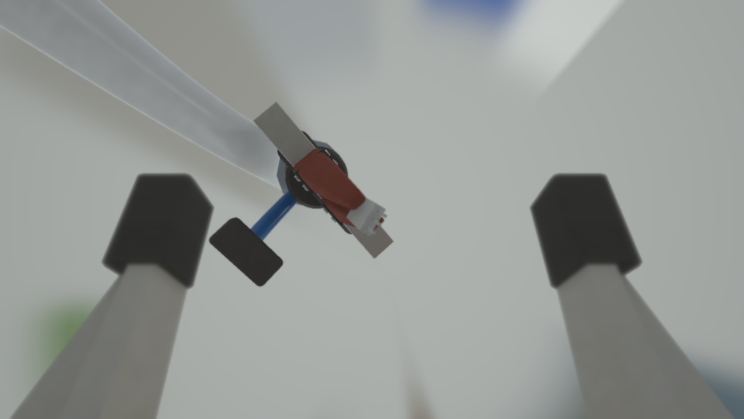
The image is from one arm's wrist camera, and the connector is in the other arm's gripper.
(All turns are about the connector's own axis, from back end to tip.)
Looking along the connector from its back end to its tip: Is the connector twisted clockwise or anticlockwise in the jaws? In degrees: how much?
Clockwise, 17 deg
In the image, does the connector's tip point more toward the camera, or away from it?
Toward
